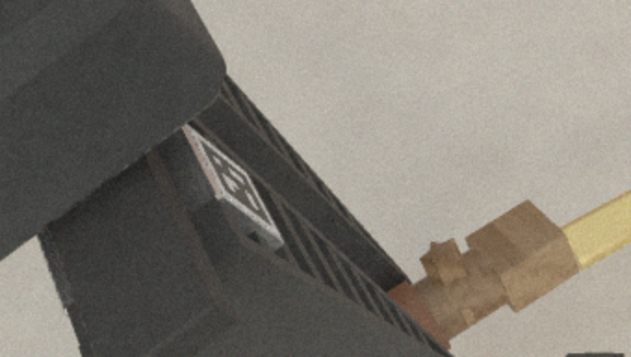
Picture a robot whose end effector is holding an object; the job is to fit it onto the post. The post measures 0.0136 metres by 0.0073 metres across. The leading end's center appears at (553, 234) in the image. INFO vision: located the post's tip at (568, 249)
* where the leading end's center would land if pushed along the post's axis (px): (564, 229)
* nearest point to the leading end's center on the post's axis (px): (558, 255)

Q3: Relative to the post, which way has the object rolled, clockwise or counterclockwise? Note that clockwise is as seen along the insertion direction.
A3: counterclockwise
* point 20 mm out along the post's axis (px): (500, 287)
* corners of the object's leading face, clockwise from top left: (527, 197), (566, 233), (580, 273), (542, 235)
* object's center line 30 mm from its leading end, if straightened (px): (447, 292)
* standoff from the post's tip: 3.2 mm

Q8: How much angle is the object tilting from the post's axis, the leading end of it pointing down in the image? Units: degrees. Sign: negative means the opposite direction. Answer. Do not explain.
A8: -4
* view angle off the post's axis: 77°

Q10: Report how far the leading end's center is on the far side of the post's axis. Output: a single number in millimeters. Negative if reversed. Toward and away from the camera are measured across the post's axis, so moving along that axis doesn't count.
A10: -6.7

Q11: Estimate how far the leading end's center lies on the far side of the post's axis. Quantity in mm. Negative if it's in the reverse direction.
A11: -6.7
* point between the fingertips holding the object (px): (413, 345)

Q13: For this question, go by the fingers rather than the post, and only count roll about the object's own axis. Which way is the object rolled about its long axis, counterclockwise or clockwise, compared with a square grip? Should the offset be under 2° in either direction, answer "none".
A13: counterclockwise
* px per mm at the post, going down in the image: 3.9
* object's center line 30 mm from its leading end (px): (451, 299)
